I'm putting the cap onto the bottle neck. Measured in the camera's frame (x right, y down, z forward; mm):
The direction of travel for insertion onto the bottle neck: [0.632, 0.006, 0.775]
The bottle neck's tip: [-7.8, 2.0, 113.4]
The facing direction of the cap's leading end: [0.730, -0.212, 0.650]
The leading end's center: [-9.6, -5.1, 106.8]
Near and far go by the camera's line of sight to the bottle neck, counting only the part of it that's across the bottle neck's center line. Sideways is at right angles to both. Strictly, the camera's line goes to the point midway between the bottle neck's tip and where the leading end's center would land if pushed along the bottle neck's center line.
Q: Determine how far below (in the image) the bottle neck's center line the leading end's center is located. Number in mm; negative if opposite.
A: -7.1
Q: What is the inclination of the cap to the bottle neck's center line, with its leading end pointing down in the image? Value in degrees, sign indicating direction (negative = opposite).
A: -13
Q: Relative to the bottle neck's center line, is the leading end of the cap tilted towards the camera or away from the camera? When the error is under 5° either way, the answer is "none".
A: Towards
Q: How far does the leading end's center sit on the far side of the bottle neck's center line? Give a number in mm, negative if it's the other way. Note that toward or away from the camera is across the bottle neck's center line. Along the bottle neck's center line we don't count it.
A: -2.5
